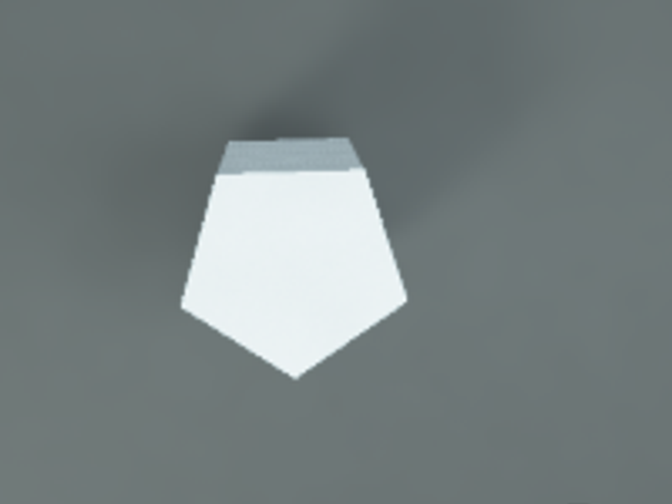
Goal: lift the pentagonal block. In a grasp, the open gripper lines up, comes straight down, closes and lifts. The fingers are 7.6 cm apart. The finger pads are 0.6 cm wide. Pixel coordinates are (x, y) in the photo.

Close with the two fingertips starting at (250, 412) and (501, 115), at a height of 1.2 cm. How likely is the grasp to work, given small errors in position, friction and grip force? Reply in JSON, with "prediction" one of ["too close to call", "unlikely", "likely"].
{"prediction": "too close to call"}
